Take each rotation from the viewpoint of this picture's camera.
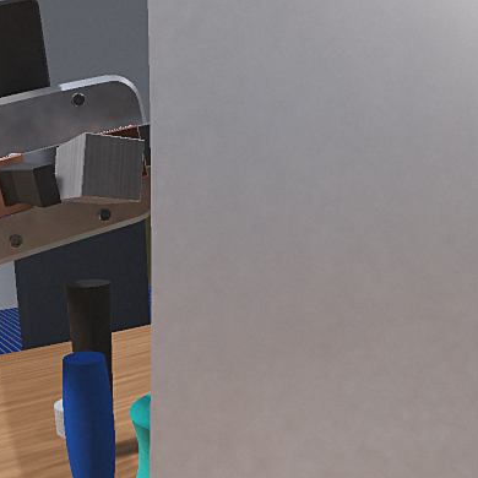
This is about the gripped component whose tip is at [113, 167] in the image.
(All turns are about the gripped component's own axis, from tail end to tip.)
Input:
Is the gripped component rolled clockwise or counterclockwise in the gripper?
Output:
Clockwise
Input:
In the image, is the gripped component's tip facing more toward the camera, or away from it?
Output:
Toward
